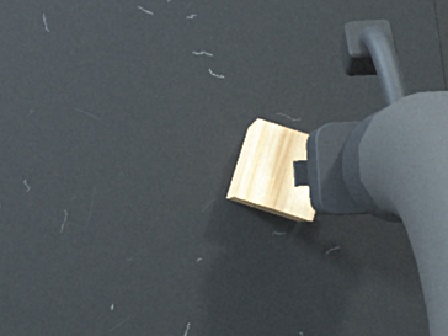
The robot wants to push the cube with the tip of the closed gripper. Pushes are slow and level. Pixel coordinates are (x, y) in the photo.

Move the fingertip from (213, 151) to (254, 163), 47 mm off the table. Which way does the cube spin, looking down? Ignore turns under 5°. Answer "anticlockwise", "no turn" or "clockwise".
no turn
